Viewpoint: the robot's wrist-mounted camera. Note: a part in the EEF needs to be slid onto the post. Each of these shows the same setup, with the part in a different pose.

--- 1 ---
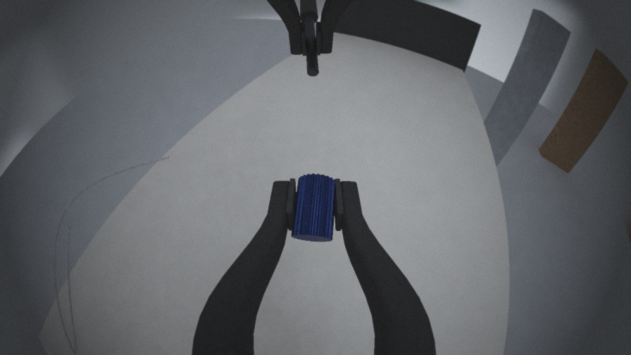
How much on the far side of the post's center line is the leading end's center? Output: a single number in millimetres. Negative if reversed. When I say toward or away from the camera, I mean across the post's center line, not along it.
4.3
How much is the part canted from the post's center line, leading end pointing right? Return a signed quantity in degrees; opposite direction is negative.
8
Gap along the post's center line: 56.0 mm

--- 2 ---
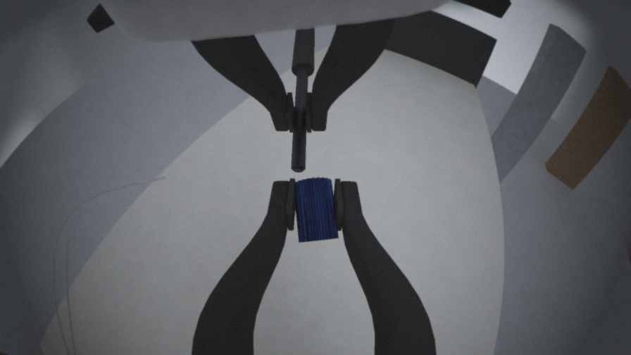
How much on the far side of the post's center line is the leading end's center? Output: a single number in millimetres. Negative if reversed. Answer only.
-0.9
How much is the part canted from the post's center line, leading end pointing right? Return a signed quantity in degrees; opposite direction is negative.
-7
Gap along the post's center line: 5.4 mm

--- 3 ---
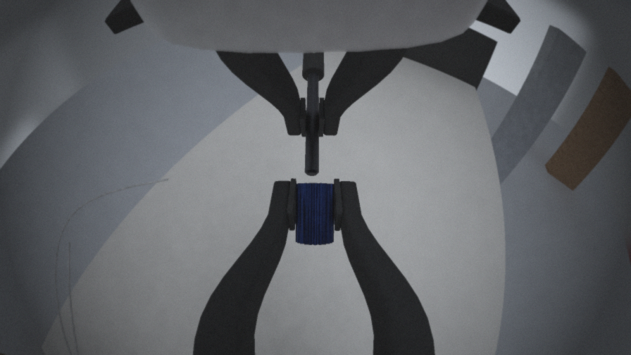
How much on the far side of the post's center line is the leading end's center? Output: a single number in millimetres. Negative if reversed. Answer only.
-3.7
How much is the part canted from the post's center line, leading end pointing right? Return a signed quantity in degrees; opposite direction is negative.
0
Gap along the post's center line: 5.6 mm

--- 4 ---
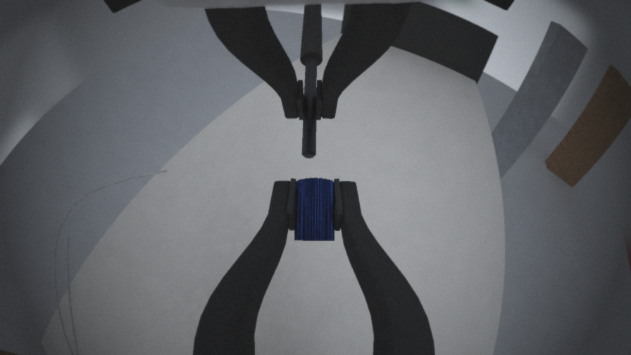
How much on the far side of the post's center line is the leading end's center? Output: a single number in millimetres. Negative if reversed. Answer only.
0.3
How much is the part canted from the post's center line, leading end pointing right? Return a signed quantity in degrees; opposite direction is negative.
0
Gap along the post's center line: 11.3 mm

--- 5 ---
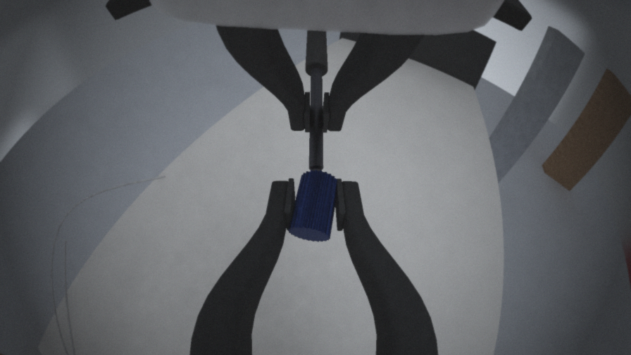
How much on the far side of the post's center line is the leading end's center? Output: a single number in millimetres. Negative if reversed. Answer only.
-0.2
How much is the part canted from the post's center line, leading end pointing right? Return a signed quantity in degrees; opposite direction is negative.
10
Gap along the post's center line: 4.6 mm

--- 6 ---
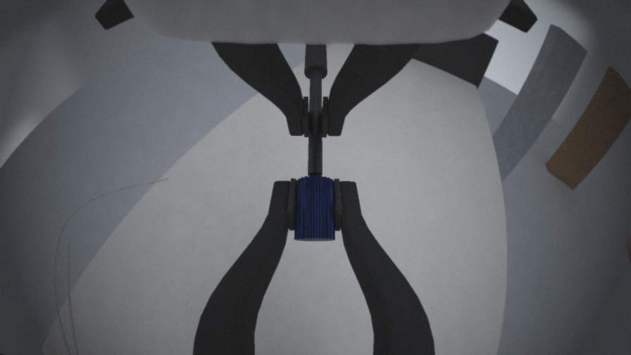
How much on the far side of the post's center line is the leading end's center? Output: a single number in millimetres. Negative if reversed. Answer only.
0.0
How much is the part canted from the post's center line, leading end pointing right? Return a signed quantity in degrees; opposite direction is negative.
0
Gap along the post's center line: 2.2 mm

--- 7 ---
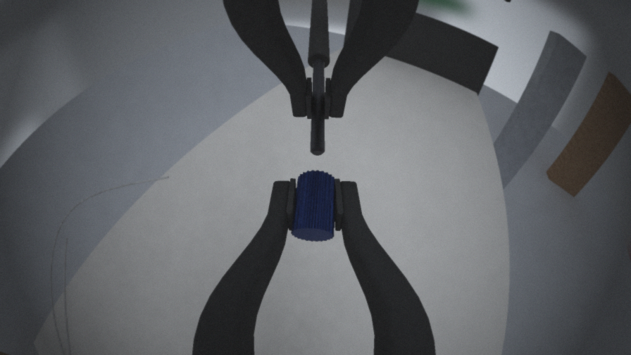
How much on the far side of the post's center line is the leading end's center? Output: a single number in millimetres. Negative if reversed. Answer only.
3.4
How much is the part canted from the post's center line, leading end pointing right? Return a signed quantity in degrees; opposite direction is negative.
3
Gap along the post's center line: 10.7 mm

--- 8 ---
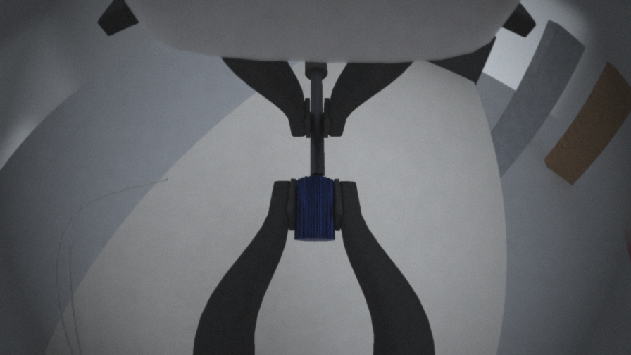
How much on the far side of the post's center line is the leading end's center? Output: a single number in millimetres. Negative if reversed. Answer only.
-1.7
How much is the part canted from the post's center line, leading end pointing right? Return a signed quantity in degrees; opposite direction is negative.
1
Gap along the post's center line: 2.6 mm
